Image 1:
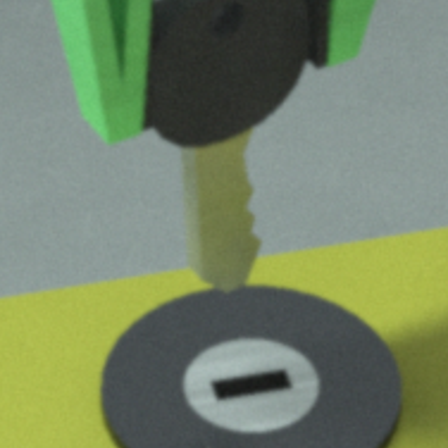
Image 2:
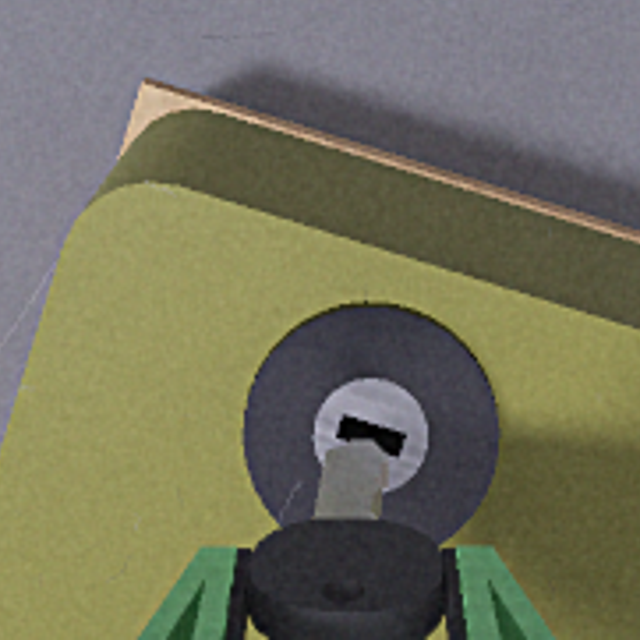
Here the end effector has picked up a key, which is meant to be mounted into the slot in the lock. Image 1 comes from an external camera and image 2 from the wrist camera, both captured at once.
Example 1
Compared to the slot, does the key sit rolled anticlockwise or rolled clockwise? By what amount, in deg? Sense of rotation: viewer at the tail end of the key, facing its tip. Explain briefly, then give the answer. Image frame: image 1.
Across its tip, its midline runs from [219, 284] to [238, 276]
Matched to the slot, that would run from [217, 282] to [240, 278]
So it's rolled about 17° anticlockwise
Answer: Anticlockwise, 17°
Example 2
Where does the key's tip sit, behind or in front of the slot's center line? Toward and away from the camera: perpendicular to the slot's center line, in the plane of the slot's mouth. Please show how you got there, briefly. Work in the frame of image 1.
Image 1: tip at [229, 280], slot at [251, 385]
Image 2: tip at [362, 453], slot at [370, 435]
Let g be the gap along the axis, d the offset away from image 1's camera, and s the offset to the right in image 1
s ≈ -2.5 mm
In image 1 it looks 10.5 mm out along the axis: 0.73 g + 0.69 d = 10.5
In image 2 it looks 1.8 mm out along the axis: 0.38 g - 0.79 d + 0.49 s = 1.8
Solving: g = 12.4 mm, d = 2.1 mm
Answer: Behind
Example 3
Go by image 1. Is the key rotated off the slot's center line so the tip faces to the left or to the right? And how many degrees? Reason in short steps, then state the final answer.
Tip at [229, 280]
30 mm back along its center line: [218, 48]
If it were straight, that would be at [232, 45]
The difference has a component of 14.0 px to the left
At about 10.5 px/mm, that's 14.0 / 10.5 = 1.3 mm
Its tail end leans asin(1.3 / 30) = 2° that way, so its tip points to the right
Answer: Right, 2°
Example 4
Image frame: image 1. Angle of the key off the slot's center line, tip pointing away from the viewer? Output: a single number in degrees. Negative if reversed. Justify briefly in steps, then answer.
If it were straight, the key would be seen about 48° from end-on
It's seen about 48° from end-on
Its tail end leans 48 - 48 = 0°
Answer: 0
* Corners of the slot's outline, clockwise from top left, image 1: [209, 381], [285, 368], [293, 388], [216, 401]
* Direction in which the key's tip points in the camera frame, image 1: [0.00, 0.72, 0.69]
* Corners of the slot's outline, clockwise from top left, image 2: [342, 413], [406, 433], [399, 458], [335, 438]
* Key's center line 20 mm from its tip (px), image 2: [352, 536]
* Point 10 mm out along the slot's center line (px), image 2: [370, 472]
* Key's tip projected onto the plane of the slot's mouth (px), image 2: [363, 409]
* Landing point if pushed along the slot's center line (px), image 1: [227, 370]
